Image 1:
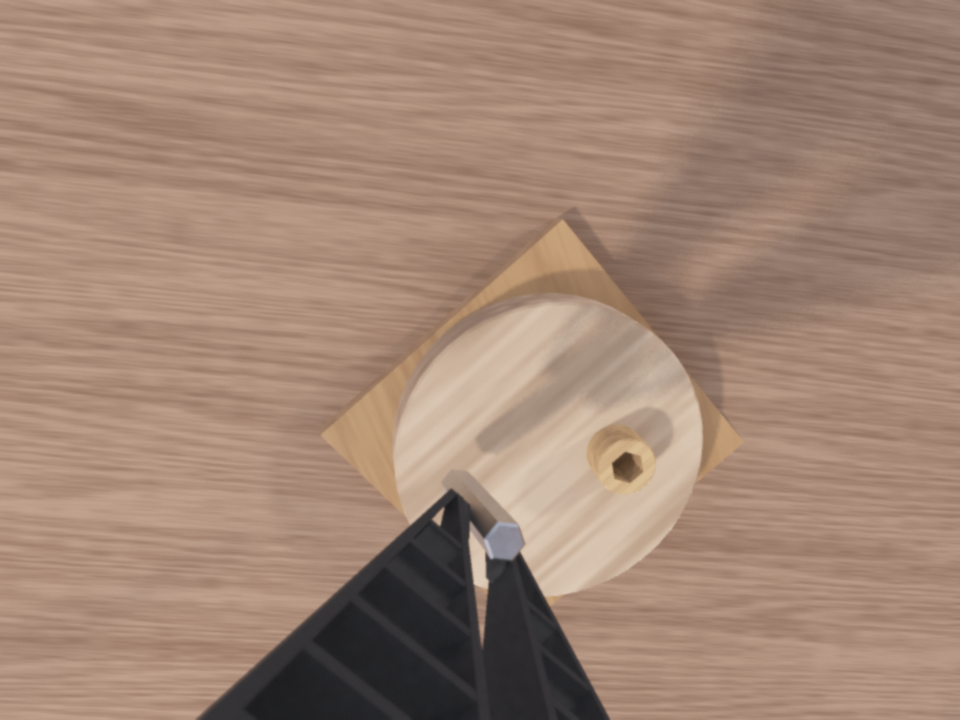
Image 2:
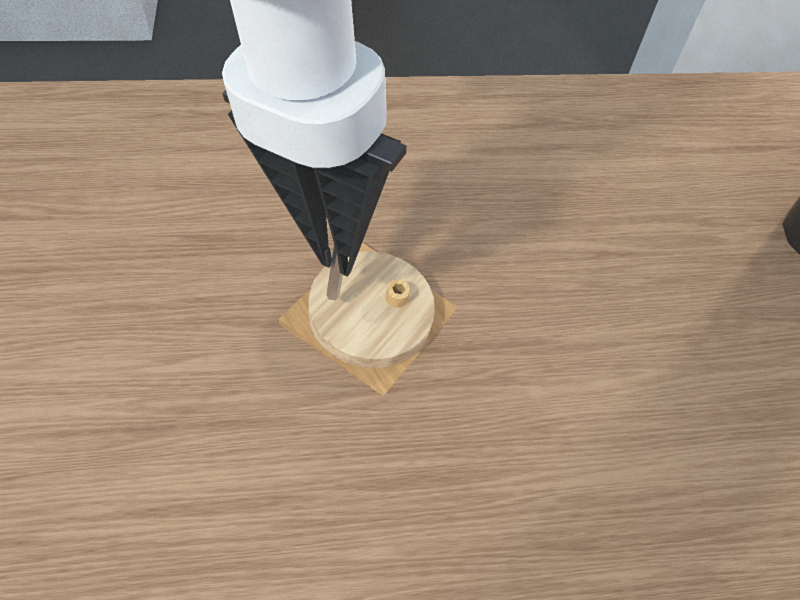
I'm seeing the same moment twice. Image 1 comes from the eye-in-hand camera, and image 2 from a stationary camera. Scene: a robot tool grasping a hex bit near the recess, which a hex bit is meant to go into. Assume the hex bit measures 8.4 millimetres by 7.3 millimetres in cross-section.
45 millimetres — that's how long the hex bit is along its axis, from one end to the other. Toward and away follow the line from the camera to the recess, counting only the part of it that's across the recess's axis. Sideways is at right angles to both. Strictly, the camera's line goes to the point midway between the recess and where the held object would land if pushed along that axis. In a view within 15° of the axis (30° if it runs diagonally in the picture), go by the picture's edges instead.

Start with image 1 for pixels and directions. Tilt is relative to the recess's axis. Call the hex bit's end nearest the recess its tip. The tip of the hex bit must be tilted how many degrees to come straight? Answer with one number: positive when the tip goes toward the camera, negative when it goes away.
+6°
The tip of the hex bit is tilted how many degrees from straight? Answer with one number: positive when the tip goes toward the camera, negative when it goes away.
-6°
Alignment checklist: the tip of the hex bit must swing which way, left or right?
right
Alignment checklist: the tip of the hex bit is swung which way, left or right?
left
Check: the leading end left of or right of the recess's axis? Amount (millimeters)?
Left, 40 mm
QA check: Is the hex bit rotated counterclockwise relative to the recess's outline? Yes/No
Yes
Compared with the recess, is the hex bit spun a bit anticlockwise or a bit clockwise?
anticlockwise
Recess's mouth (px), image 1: (627, 467)
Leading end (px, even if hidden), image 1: (456, 483)
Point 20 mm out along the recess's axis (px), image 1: (655, 501)
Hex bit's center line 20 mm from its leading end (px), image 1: (475, 506)
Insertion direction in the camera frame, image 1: [-0.14, -0.26, 0.96]
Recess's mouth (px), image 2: (398, 288)
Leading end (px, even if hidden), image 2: (332, 296)
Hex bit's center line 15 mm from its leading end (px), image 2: (335, 280)
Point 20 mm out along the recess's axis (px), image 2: (402, 271)
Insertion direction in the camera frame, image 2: [-0.13, 0.53, 0.84]
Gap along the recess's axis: 2 mm
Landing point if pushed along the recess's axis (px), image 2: (332, 298)
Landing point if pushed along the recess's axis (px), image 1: (455, 480)
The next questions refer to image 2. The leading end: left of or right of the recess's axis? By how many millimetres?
Left, 42 mm
